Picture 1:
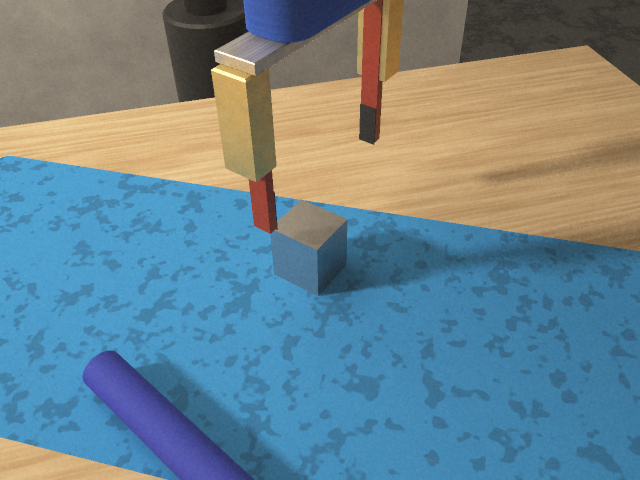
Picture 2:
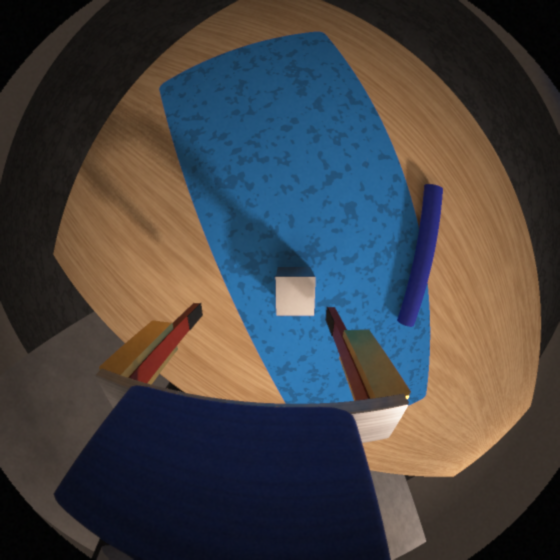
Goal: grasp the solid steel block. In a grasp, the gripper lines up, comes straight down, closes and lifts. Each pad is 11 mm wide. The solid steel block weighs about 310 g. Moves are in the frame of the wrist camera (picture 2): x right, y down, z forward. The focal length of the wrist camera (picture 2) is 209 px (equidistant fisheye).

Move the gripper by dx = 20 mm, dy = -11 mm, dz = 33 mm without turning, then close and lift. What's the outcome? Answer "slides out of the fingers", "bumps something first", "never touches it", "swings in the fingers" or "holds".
holds
